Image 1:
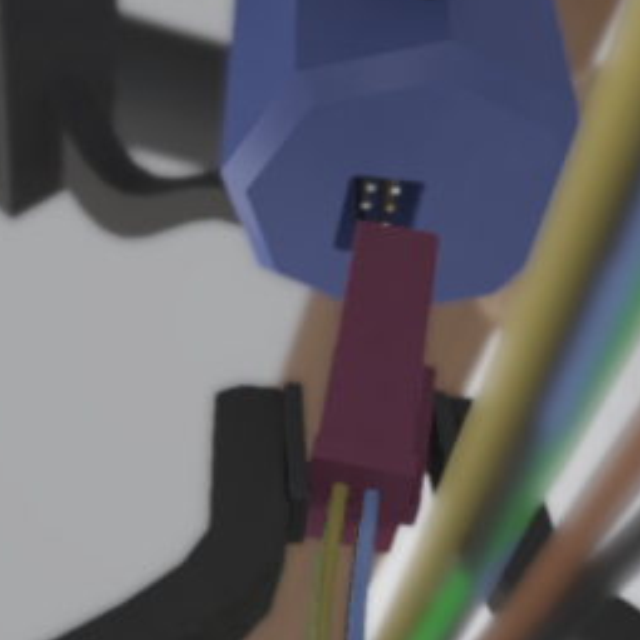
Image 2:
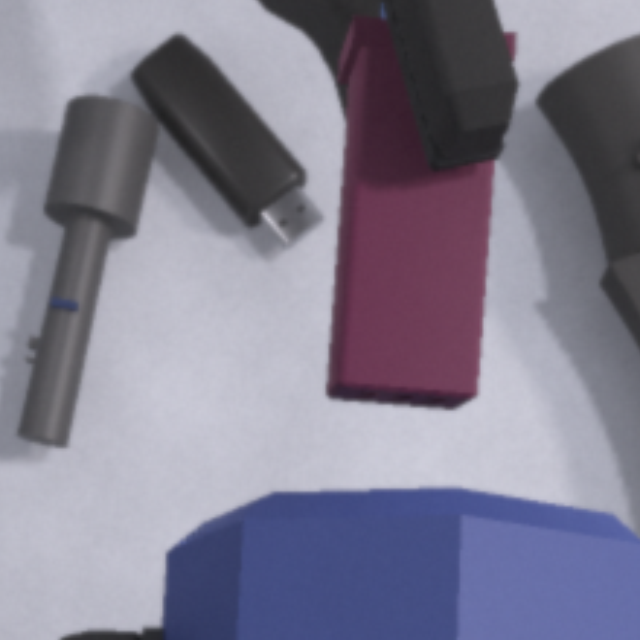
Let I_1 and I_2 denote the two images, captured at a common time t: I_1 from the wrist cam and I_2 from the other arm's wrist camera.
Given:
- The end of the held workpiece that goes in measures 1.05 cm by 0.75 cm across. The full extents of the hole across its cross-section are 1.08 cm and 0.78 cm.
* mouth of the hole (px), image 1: (378, 217)
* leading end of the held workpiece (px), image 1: (390, 264)
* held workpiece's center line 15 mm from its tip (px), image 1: (370, 390)
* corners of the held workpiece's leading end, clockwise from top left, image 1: (358, 217), (441, 232), (420, 308), (343, 293)
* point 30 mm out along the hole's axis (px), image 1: (391, 468)
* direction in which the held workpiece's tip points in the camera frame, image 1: [0.19, -0.75, 0.64]
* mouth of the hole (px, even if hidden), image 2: (444, 530)
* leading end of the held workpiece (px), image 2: (399, 398)
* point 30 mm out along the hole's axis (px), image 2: (457, 152)
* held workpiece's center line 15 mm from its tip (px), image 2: (414, 200)
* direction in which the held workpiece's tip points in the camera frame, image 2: [-0.07, 1.00, -0.01]
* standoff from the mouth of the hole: 9.9 mm
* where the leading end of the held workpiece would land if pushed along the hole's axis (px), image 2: (394, 527)
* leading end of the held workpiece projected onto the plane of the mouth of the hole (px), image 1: (386, 190)
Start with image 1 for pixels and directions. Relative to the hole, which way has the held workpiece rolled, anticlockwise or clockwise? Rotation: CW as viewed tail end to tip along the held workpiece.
anticlockwise
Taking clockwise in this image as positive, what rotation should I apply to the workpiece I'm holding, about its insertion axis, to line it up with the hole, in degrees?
+3°
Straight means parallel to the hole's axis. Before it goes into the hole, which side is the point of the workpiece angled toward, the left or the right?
It's angled toward the right.
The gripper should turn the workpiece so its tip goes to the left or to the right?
So the tip goes to the left.
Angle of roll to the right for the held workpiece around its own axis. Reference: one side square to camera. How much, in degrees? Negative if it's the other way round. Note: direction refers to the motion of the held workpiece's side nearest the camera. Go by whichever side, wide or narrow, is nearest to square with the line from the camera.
3
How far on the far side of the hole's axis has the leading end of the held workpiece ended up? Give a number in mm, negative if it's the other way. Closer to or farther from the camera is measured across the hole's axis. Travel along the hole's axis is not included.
-3.6
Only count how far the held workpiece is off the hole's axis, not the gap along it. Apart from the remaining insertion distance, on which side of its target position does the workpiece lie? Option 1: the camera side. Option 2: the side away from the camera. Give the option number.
1
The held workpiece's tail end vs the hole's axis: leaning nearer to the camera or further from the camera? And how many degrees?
1° nearer
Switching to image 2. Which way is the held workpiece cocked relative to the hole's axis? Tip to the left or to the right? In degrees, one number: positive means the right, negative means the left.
-2
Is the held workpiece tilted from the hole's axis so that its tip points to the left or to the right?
left
